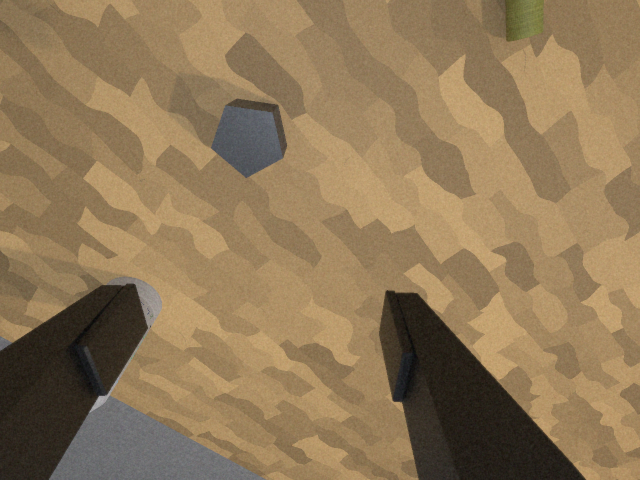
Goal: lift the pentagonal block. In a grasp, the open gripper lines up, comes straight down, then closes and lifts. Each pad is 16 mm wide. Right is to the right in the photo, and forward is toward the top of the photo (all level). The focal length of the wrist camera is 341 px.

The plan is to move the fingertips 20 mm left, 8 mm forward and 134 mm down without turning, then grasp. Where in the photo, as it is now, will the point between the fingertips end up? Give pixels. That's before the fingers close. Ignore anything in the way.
(260, 151)

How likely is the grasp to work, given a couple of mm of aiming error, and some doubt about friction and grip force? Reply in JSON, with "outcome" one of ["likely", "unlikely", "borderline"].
{"outcome": "likely"}

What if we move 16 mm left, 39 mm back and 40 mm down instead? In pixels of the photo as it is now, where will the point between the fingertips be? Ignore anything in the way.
(247, 318)

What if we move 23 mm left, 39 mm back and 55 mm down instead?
(237, 295)
